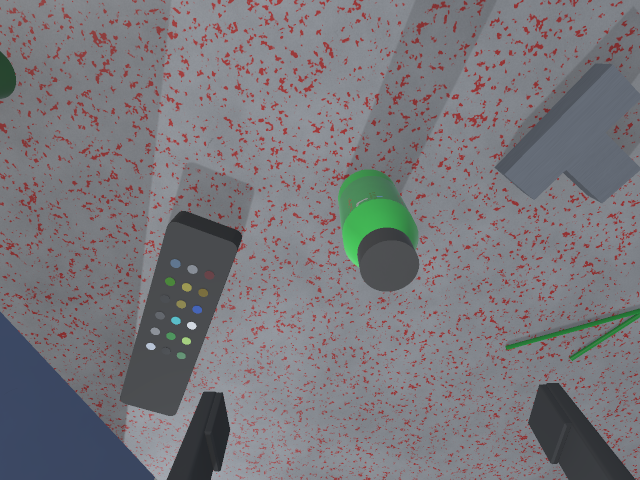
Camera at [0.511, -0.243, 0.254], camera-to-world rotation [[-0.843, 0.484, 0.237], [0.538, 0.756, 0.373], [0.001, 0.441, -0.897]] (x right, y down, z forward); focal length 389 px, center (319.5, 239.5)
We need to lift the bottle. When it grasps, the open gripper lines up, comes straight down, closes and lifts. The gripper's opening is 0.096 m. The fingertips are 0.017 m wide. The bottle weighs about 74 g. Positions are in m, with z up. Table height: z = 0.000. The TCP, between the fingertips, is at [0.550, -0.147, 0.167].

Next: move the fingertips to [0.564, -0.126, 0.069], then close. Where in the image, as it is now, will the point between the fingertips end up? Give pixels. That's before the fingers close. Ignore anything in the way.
[351, 296]

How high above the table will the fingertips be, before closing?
0.069 m

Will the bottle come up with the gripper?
No
